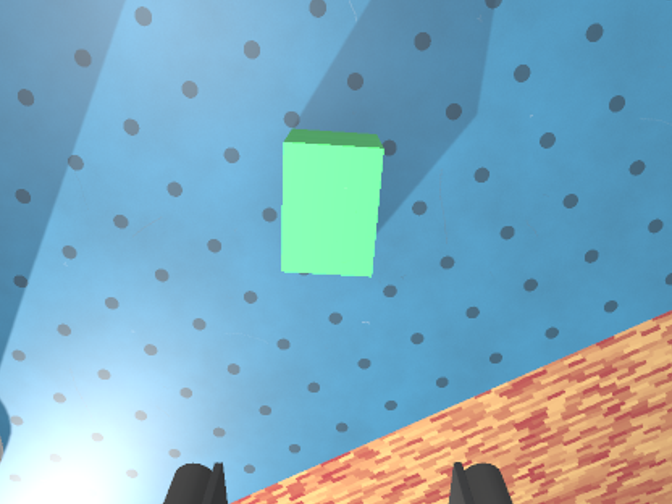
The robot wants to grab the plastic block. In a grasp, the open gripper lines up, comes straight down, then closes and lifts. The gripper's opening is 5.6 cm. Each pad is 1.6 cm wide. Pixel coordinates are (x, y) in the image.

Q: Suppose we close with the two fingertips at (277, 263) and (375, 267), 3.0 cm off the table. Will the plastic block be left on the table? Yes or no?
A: No
